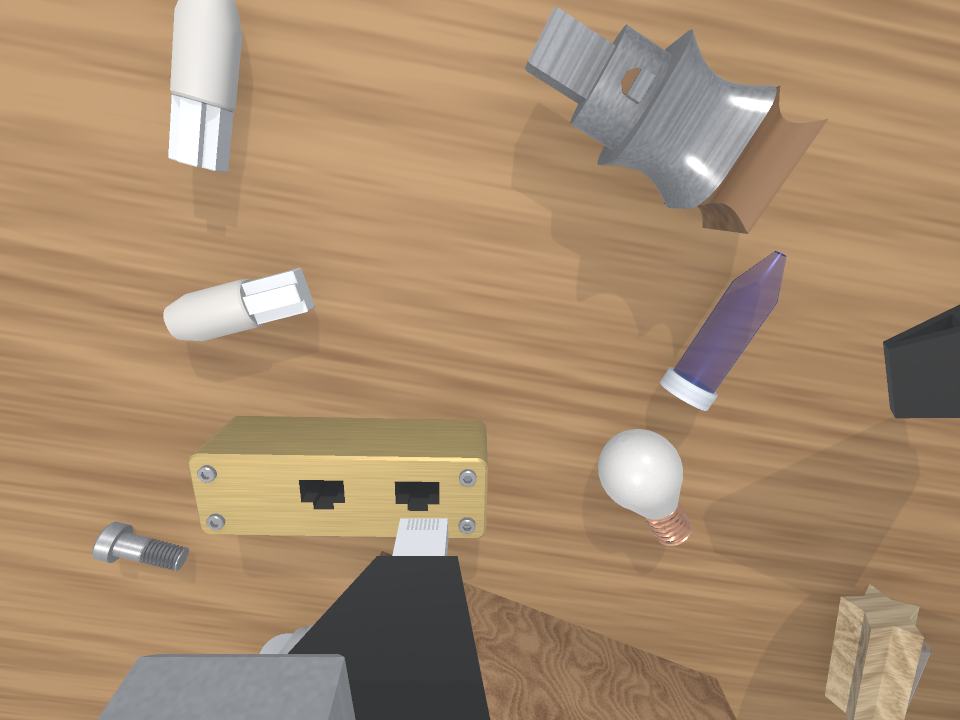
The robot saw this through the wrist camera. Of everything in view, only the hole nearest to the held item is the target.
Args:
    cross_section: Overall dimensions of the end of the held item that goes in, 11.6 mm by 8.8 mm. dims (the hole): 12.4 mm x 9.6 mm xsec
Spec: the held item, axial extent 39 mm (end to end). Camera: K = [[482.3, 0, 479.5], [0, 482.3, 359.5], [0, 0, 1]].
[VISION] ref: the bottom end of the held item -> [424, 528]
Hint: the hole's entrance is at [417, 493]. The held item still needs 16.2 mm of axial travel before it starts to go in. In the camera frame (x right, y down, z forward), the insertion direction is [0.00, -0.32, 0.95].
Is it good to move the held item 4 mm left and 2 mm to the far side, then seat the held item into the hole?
Not yet. Tilt the held item's rear end 5.5° to the near side, pivoting on its leading end. Then make that move, and slide it straight in.
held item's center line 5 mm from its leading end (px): [422, 543]
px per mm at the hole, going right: 3.6
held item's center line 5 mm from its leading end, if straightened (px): [422, 541]
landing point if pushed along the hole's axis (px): [430, 490]
